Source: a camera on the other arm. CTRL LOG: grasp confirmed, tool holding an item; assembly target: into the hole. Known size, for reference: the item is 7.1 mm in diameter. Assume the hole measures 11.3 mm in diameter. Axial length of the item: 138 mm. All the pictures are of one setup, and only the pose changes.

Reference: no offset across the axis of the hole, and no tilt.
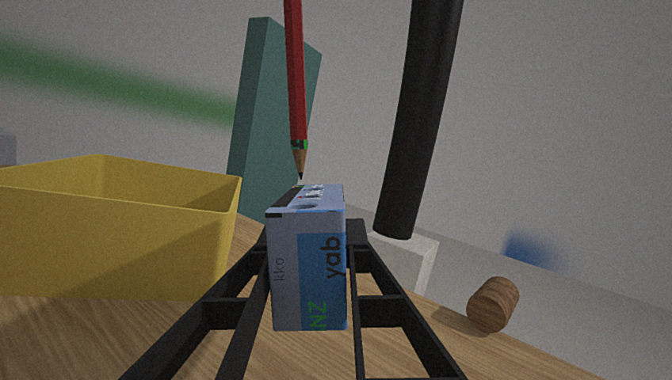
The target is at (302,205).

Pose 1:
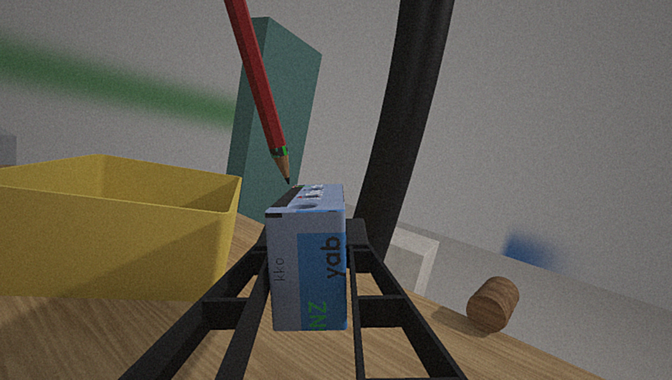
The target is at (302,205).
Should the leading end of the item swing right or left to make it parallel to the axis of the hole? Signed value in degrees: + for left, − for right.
+12

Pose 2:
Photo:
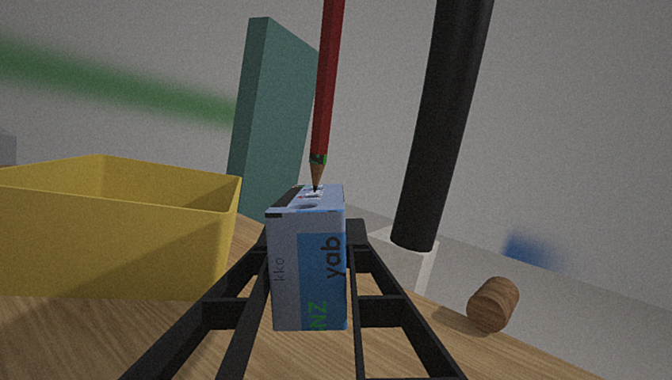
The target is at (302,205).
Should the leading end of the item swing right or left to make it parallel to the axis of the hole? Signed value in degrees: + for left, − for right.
-7

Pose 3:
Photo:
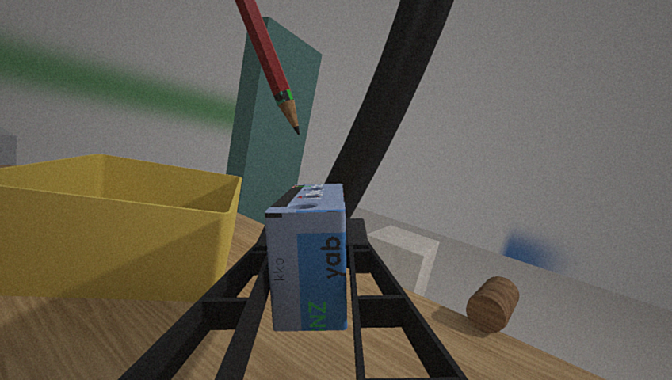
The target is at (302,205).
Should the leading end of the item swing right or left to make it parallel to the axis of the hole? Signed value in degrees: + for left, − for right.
+19

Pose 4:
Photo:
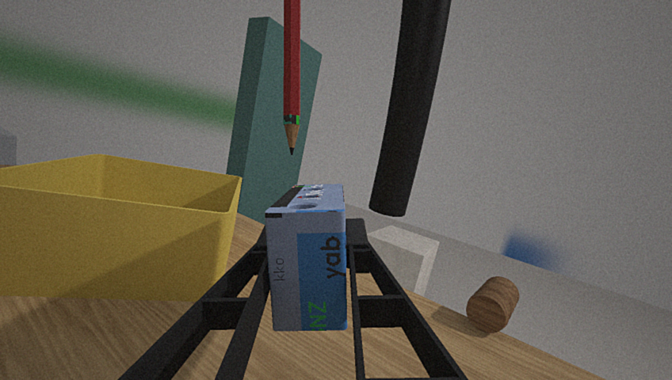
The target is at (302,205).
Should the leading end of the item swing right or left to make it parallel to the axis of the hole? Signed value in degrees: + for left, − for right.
-3

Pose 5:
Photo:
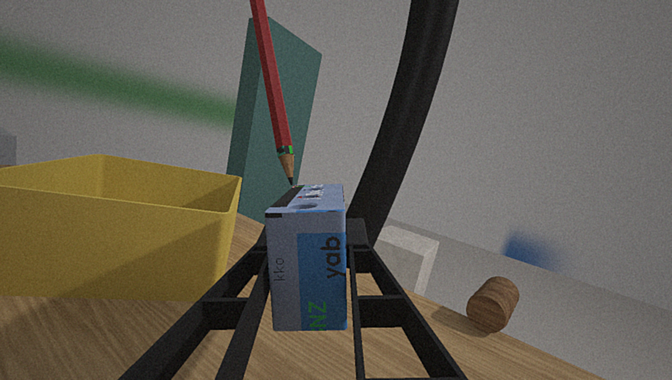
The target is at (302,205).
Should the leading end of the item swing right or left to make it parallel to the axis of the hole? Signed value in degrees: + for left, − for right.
+8

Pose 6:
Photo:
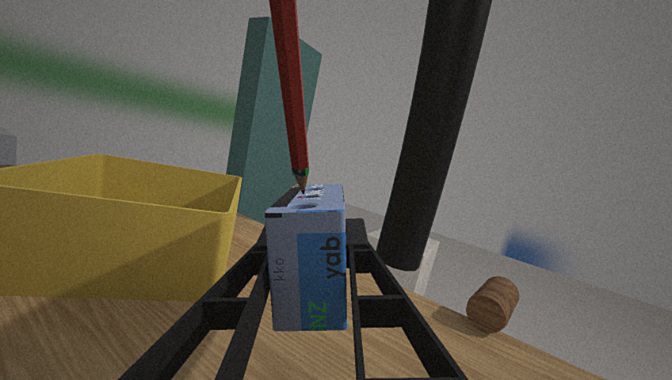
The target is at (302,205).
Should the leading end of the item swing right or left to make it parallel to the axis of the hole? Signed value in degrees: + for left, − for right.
+3

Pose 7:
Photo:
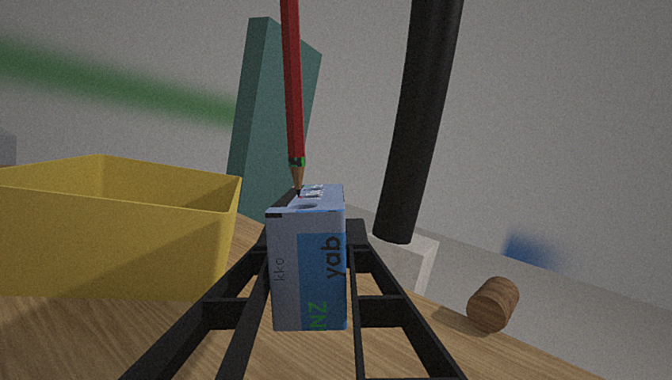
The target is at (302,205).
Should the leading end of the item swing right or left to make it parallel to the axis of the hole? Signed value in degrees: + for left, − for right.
0
